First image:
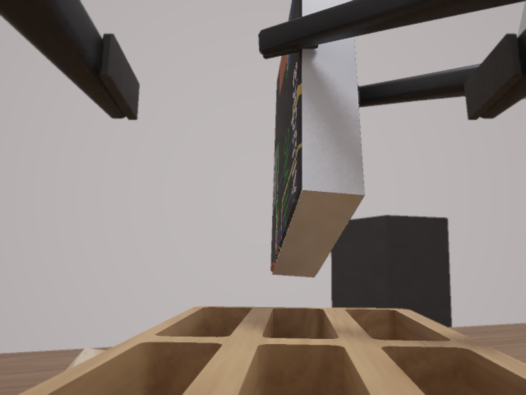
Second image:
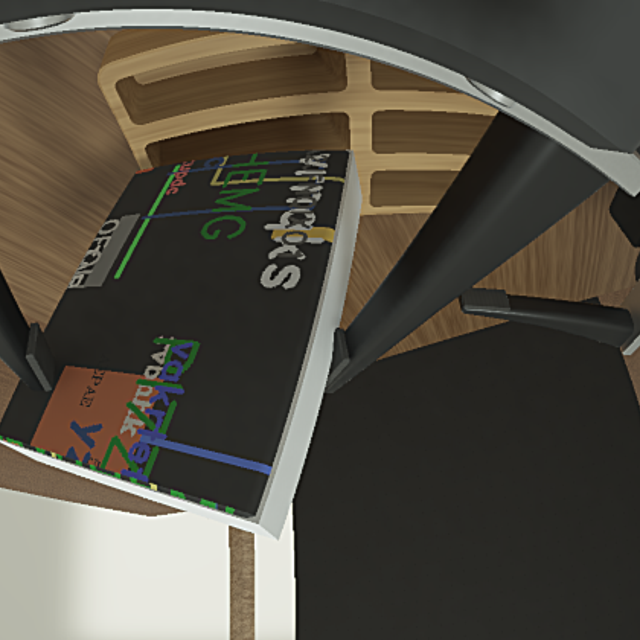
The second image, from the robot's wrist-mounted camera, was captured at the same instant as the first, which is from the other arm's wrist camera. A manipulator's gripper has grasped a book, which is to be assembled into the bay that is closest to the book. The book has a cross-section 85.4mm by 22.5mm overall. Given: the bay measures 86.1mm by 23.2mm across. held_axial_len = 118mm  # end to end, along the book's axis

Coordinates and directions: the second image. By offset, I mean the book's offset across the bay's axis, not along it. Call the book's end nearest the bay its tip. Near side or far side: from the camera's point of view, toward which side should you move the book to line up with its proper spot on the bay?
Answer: Far side
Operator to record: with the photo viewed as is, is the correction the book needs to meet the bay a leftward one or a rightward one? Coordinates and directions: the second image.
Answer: Rightward
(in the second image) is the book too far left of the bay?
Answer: yes
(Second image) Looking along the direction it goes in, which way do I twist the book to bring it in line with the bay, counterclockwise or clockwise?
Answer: Twist it 9° clockwise.
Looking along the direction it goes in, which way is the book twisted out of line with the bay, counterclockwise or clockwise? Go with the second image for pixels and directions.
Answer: It's twisted 9° counterclockwise out of line.
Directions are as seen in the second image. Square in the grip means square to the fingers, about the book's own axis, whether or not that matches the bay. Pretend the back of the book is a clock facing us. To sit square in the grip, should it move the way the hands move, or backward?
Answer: It should move the way the hands move, 29°.
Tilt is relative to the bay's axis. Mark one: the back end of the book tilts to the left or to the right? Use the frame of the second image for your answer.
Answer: left
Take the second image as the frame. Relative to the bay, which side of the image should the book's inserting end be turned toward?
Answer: Left
